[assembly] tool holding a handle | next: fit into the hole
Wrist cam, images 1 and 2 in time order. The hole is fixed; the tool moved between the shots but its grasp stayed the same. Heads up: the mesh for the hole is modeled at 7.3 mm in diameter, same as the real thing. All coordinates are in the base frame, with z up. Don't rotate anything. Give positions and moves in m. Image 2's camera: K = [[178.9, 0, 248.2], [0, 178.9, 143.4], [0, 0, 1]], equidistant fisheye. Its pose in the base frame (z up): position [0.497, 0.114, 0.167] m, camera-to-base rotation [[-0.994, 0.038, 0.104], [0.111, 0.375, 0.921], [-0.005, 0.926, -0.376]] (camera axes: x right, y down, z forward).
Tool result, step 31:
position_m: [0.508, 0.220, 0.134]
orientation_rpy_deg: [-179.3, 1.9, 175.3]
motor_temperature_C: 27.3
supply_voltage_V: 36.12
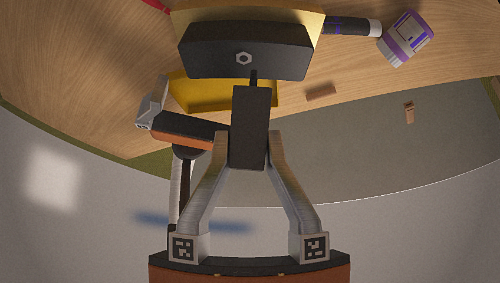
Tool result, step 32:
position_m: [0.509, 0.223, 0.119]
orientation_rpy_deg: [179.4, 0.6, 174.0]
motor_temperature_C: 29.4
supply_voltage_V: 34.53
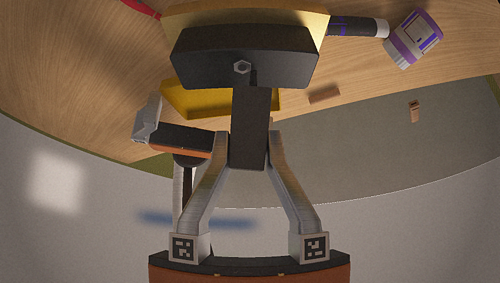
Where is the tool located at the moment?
[0.509, 0.223, 0.119]
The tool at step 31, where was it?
[0.508, 0.220, 0.134]
